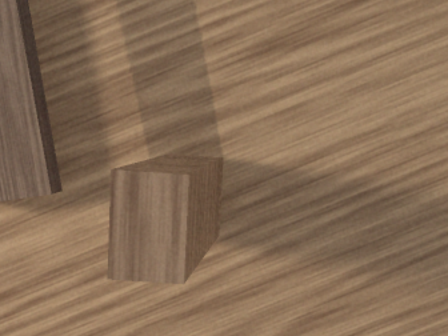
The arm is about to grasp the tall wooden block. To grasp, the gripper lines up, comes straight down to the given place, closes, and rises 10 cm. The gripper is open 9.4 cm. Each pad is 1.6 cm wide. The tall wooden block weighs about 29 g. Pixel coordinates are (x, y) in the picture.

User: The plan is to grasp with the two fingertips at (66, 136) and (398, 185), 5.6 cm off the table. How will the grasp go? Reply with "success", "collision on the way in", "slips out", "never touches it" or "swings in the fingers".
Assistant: success
